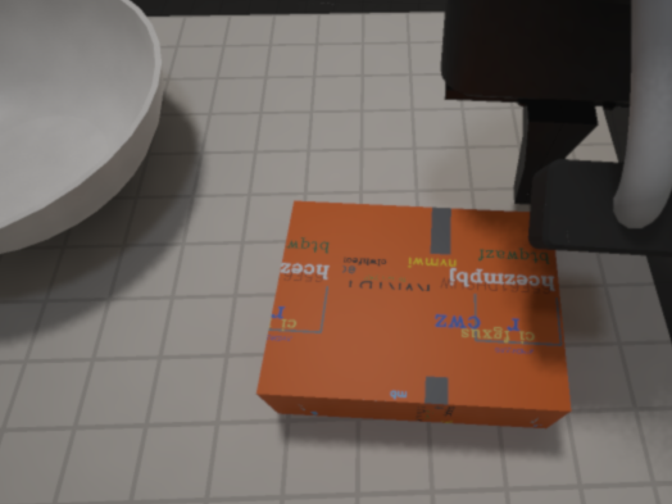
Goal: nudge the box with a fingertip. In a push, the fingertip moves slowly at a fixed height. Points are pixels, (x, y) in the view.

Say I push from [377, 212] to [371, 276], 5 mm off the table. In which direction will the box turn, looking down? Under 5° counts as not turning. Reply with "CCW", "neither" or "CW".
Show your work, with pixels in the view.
In the view, it goes mostly down.
The center of mass is at [416, 311]. Projected to the push's height, it's at [416, 322].
The push's line passes left of the center of mass.
Pushing down, left of the center of mass, turns it counterclockwise.
Answer: CCW
